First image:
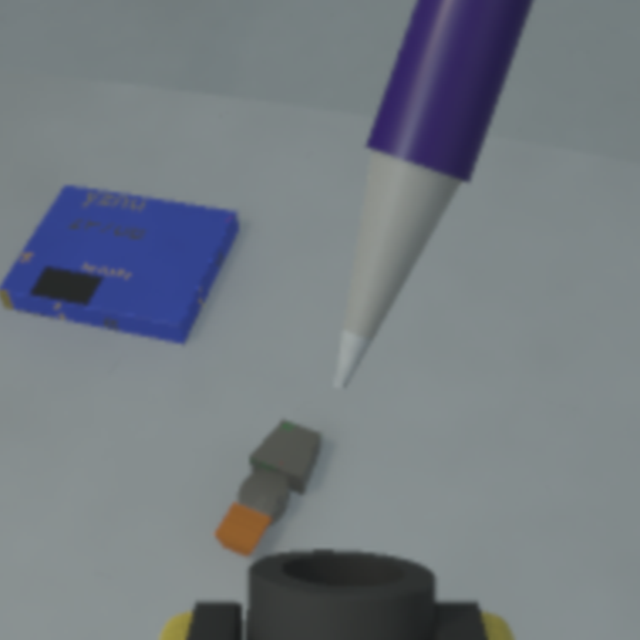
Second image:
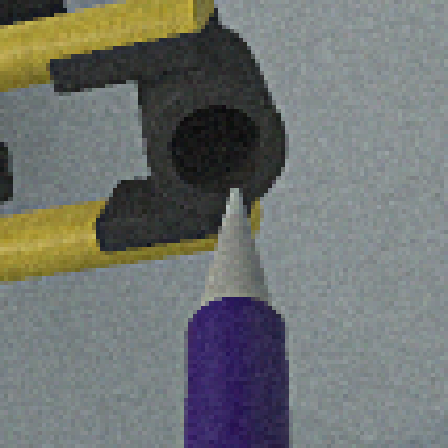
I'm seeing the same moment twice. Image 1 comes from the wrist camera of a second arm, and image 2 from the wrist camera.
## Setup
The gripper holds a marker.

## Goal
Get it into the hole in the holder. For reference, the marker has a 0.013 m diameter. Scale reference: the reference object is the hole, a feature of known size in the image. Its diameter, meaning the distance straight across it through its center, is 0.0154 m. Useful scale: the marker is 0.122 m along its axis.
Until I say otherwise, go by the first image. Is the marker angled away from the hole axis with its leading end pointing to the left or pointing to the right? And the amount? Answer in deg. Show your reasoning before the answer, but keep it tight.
Leading end at (339, 387)
30 mm back along its center line: (422, 151)
If it were straight, that would be at (351, 141)
The difference has a component of 70.0 px to the right
At about 8.38 px/mm, that's 70.0 / 8.38 = 8.4 mm
Its back end leans asin(8.4 / 30) = 16° that way, so its leading end points to the left
Answer: 16 degrees left
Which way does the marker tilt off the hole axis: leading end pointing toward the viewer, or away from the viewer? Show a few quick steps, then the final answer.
If it were straight, the marker would be seen about 86° from end-on
It's seen about 77° from end-on
Its back end leans 86 - 77 = 9° toward the viewer, so its leading end points away from the viewer
Answer: Away
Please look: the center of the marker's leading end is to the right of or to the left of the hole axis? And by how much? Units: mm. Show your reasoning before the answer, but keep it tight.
Leading end at (339, 387), hole at (342, 570)
Gap along the axis ≈ 22.4 mm
Pushed straight in, it lands at (330, 568)
Its miss has a component of 12.1 px to the left
Scale that way ≈ 8.11 px/mm
Offset = 12.1 / 8.11 = 1.5 mm
Answer: 1.5 mm left
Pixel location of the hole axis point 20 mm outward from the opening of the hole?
(350, 409)
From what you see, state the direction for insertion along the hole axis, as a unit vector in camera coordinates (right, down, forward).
[-0.05, 1.00, 0.05]
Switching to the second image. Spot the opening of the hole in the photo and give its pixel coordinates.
(216, 149)
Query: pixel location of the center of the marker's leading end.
(235, 192)
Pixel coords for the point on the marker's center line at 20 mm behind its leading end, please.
(236, 287)
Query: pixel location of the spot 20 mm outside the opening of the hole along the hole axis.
(229, 196)
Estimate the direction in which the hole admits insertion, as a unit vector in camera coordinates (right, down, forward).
[-0.11, -0.46, 0.88]
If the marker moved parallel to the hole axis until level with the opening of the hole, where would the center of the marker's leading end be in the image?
(220, 140)
